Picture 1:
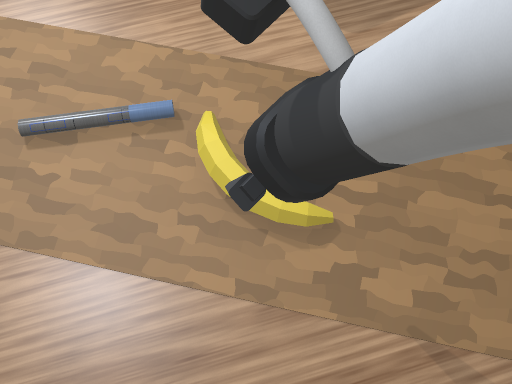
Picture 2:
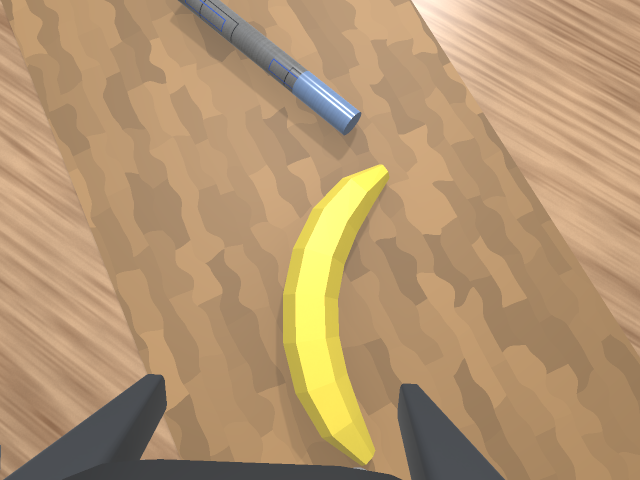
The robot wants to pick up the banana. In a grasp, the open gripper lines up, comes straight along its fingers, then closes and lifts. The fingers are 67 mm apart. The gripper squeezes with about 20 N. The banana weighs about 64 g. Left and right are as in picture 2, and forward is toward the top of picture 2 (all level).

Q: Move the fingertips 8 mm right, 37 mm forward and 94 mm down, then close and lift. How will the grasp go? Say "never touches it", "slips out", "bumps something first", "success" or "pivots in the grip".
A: success

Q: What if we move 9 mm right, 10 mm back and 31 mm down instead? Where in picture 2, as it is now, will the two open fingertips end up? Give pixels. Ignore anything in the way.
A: [220, 408] and [409, 415]

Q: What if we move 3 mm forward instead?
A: [166, 381] and [398, 390]

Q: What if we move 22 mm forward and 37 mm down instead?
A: [204, 318] and [378, 324]
